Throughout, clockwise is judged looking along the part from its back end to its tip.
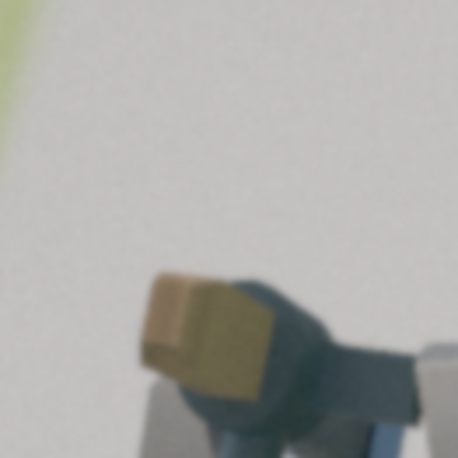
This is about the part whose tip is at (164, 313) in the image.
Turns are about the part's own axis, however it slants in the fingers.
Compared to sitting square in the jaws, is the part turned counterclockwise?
yes
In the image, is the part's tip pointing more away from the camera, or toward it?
toward
